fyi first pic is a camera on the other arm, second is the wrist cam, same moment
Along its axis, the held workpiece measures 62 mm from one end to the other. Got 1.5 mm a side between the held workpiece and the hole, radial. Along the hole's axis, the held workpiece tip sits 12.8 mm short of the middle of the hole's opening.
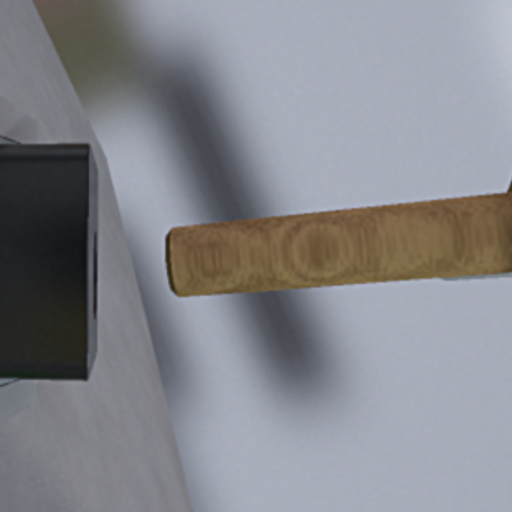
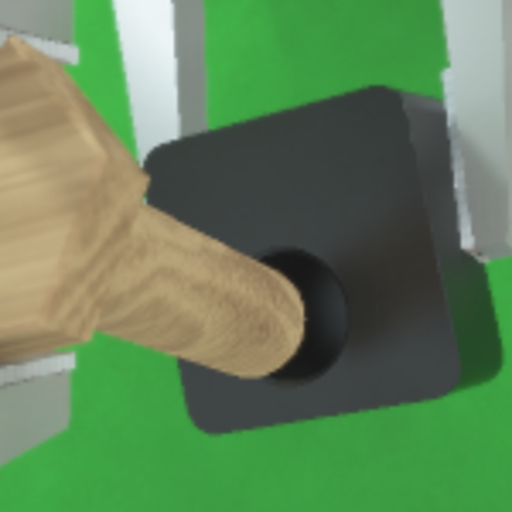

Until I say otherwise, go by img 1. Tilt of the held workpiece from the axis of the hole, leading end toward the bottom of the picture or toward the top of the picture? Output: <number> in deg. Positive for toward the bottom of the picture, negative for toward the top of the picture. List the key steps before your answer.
Leading end at (169, 262)
30 mm back along its center line: (358, 246)
If it were straight, that would be at (351, 264)
The difference has a component of 17.3 px toward the top of the picture
At about 6.12 px/mm, that's 17.3 / 6.12 = 2.8 mm
Its tail end leans asin(2.8 / 30) = 5° that way, so its leading end points toward the bottom of the picture
Answer: 5
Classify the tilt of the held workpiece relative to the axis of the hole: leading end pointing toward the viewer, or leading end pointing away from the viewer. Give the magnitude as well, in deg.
11° away
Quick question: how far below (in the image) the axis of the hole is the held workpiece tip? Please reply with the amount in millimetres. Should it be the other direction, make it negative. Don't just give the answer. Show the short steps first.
Leading end at (169, 262), hole at (95, 275)
Gap along the axis ≈ 12.8 mm
Pushed straight in, it lands at (95, 262)
Its miss has a component of 12.6 px toward the top of the picture
Scale that way ≈ 5.75 px/mm
Offset = 12.6 / 5.75 = 2.2 mm
Answer: -2.2
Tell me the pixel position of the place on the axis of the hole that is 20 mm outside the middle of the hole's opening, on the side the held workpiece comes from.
(212, 276)
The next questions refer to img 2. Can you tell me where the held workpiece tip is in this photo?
(255, 323)
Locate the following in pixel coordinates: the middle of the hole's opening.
(283, 317)
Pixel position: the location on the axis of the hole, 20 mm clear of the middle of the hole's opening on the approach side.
(207, 327)
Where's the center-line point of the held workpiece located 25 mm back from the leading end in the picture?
(159, 283)
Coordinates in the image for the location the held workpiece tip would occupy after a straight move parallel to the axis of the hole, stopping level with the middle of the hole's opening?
(301, 316)
